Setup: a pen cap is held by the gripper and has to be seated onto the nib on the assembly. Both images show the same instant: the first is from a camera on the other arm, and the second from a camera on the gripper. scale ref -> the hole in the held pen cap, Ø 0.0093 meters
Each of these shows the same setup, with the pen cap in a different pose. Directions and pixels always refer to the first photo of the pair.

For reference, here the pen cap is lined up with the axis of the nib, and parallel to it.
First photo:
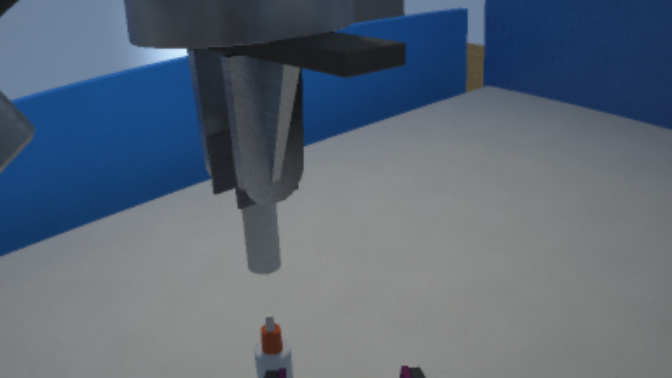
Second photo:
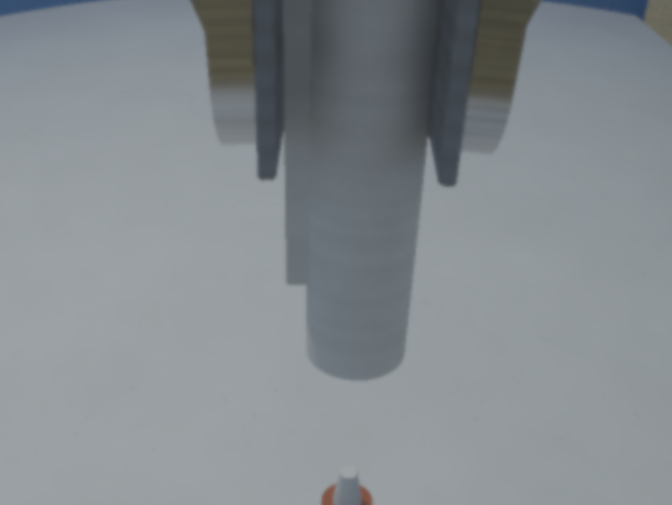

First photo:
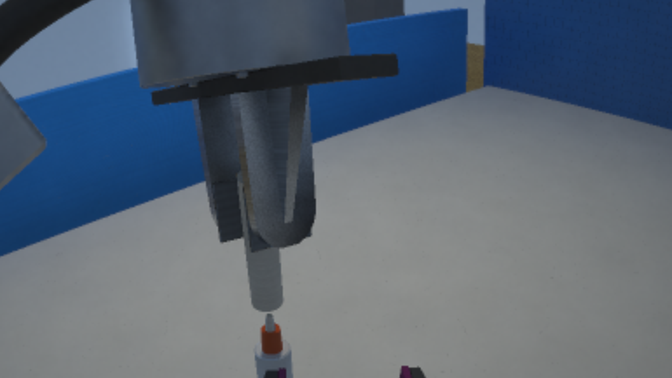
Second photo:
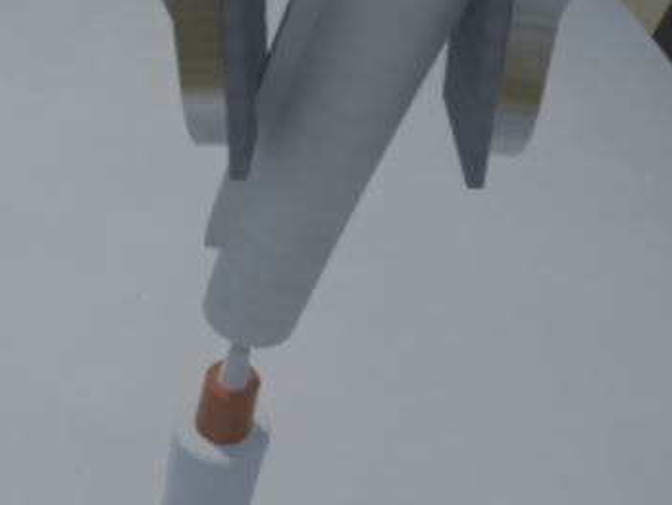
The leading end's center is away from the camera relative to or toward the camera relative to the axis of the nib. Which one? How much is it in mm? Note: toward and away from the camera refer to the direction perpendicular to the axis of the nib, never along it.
toward, 0.1 mm
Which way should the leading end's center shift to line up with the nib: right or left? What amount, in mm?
right, 0.2 mm
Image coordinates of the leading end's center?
(267, 301)
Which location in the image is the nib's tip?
(269, 315)
